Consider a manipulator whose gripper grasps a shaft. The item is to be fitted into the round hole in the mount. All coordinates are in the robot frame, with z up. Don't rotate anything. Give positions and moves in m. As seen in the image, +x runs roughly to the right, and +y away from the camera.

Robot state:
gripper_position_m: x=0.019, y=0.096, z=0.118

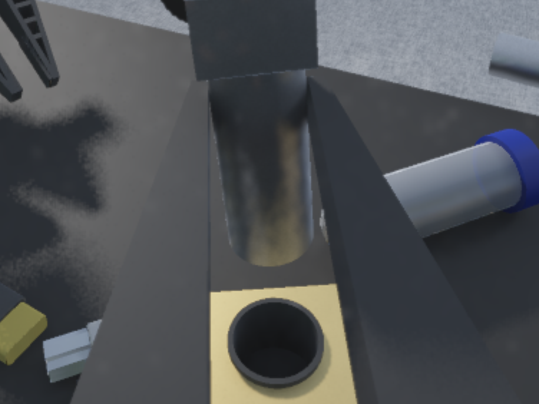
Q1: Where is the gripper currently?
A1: x=0.019, y=0.096, z=0.118

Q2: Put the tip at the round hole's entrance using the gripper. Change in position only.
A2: x=0.002, y=-0.004, z=-0.043
